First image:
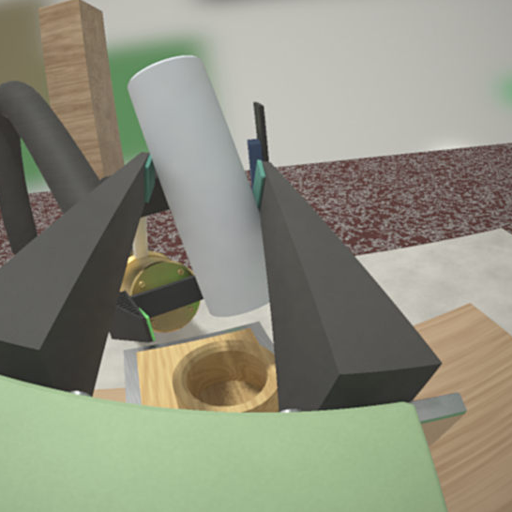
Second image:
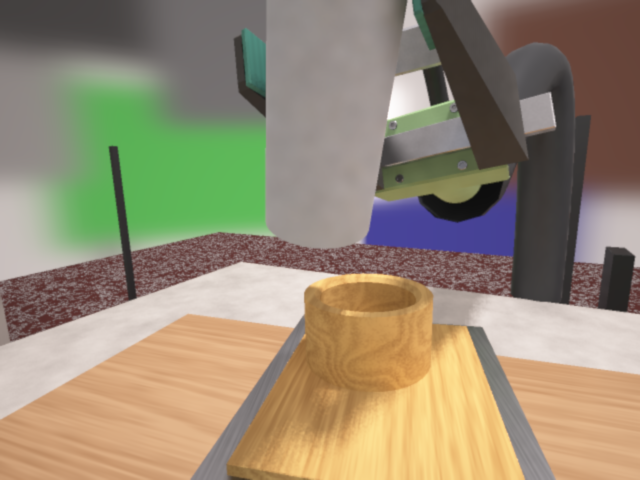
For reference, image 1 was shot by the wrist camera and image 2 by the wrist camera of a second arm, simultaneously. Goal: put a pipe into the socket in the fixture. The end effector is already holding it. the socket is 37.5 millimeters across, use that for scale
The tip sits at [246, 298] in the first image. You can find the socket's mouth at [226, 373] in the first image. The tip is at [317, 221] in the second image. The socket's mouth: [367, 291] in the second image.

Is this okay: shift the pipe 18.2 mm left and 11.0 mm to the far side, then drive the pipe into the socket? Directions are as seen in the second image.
No. That move goes the wrong way. Tilt the pipe's top 7° left and 19° to the far side, pivoting on its tip. Shift the pipe 18.2 mm right and 11.0 mm to the far side. Then slide it straight in.
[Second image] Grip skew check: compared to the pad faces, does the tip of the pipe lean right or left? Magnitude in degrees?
Left, 25°
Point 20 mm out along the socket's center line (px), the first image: [222, 341]
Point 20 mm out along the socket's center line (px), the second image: [367, 242]
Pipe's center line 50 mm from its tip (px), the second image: [331, 64]
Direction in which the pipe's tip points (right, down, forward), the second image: [-0.08, 0.86, 0.50]
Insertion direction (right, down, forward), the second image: [0.02, 0.98, 0.19]
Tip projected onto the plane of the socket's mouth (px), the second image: [319, 301]
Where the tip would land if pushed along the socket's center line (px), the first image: [250, 347]
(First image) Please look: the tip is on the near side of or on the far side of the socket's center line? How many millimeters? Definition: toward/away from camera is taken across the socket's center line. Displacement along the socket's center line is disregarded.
Far side, 17.2 mm
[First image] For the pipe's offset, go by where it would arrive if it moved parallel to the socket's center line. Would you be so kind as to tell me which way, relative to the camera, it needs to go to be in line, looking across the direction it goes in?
Toward the camera
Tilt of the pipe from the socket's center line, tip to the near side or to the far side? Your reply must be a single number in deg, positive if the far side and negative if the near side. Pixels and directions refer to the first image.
-15
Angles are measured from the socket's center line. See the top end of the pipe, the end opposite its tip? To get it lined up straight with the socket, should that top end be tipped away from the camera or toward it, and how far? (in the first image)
Toward the camera, 15 degrees.
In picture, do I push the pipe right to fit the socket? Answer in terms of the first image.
No
